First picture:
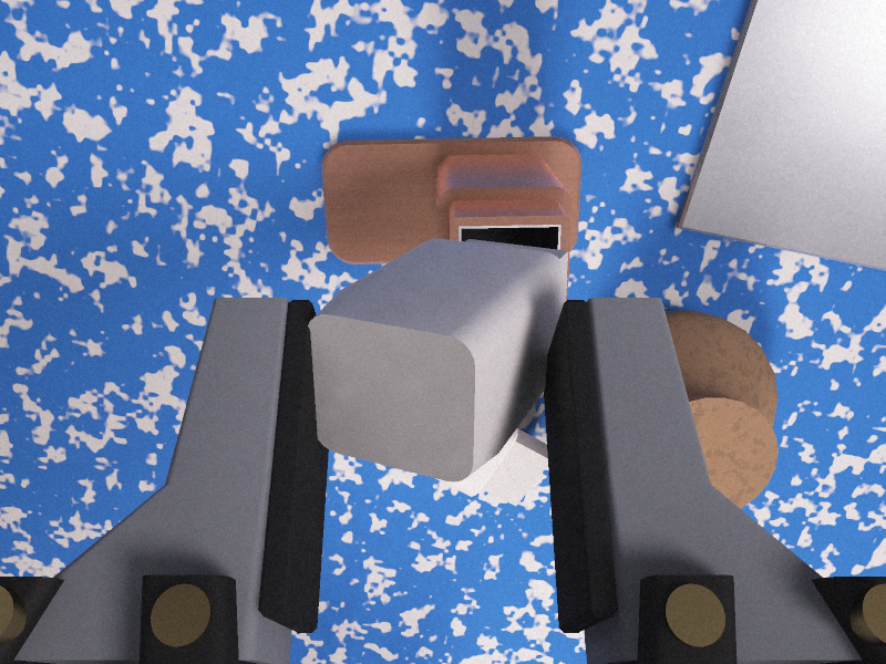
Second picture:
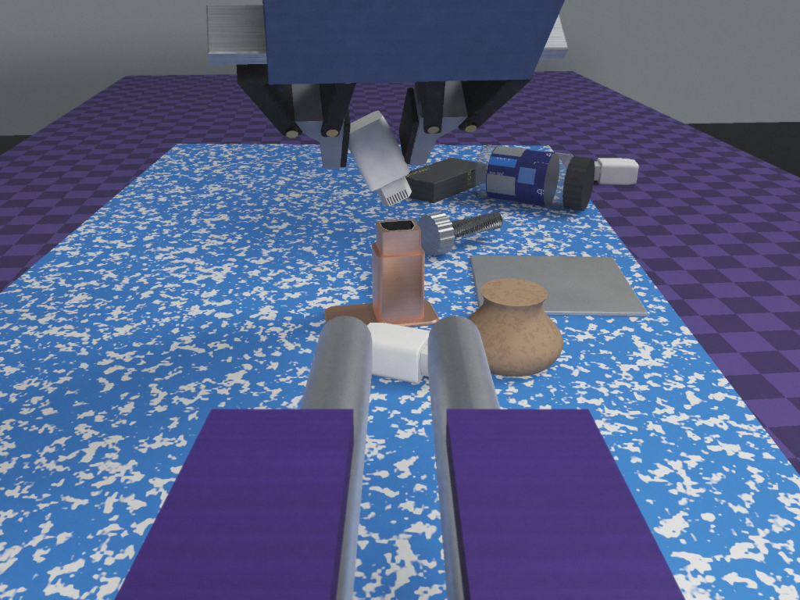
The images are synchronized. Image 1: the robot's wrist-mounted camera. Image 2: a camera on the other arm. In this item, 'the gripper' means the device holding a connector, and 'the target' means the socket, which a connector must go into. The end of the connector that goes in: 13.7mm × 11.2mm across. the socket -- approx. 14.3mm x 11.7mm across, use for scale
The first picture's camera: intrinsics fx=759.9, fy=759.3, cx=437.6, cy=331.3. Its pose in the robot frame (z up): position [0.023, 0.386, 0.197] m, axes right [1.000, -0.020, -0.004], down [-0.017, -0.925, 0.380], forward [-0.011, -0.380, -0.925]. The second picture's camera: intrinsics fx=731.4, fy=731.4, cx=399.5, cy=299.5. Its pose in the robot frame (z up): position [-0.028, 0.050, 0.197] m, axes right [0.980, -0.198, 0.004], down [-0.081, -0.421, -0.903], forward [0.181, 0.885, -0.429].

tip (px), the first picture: (516, 284)
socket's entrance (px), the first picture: (509, 265)
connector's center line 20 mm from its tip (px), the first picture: (457, 336)
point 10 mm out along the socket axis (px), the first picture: (515, 287)
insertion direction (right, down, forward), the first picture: [0.00, -0.38, 0.93]
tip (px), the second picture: (397, 198)
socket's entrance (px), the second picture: (398, 225)
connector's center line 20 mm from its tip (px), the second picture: (378, 157)
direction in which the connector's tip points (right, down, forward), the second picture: [0.40, 0.79, 0.46]
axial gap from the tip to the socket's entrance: 12 mm
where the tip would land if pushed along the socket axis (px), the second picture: (397, 224)
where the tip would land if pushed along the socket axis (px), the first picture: (508, 257)
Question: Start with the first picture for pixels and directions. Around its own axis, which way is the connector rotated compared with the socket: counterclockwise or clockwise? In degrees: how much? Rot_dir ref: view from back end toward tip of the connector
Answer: 1° clockwise
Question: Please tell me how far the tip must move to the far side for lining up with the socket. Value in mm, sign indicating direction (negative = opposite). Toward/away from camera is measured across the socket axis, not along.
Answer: +1
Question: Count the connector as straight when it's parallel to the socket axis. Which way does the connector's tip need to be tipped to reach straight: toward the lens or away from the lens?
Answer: Toward the lens, by 8°.
